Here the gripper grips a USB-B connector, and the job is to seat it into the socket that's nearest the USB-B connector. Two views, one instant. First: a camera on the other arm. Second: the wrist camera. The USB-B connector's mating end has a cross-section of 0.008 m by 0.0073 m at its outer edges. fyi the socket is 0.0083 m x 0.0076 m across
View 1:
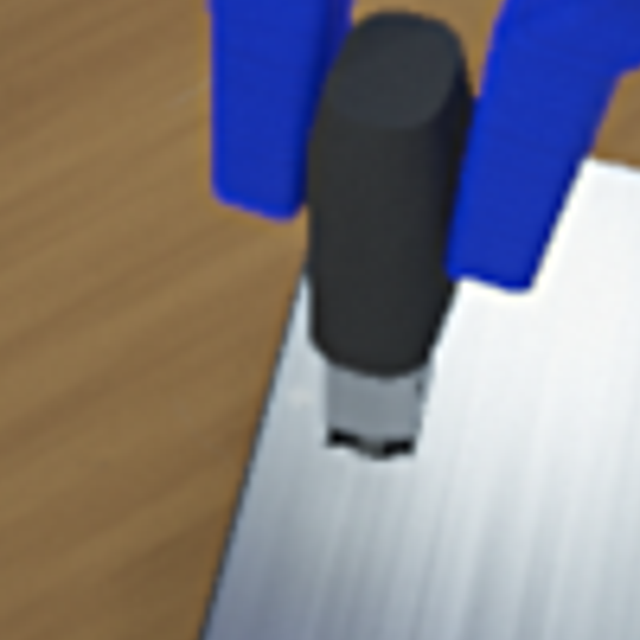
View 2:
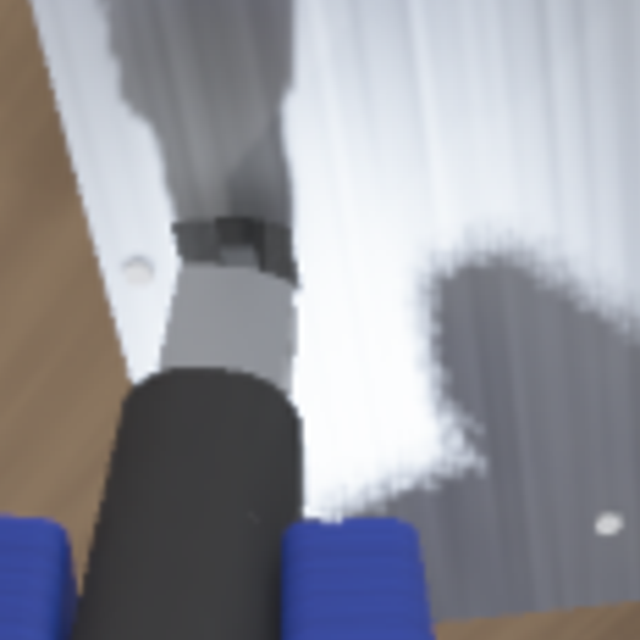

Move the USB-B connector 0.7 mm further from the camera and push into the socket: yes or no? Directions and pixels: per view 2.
No. That move goes the wrong way. Swing the USB-B connector's tail end 5° to the right, pivoting on its tip. Turn it 7° anticlockwise, as seen from its tail end. Move the USB-B connector 0.7 mm nearer to the camera. Then slide it straight in.
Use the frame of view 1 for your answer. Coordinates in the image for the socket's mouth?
[376, 418]
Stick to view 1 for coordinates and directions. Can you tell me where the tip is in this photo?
[380, 401]
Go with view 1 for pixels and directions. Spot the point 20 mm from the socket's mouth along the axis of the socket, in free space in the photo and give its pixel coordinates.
[403, 276]
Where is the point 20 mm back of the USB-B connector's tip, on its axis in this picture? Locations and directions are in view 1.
[387, 245]
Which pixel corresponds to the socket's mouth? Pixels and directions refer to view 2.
[238, 264]
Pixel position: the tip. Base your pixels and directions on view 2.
[239, 310]
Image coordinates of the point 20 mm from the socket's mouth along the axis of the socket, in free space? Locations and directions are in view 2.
[229, 501]
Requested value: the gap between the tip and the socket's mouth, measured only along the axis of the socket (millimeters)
3.6
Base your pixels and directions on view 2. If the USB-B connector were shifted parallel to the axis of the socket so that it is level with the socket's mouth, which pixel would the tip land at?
[241, 272]
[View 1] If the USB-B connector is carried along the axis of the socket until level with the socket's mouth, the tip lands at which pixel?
[376, 425]
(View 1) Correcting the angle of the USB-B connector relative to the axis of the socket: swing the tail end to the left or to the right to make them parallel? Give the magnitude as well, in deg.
5° right
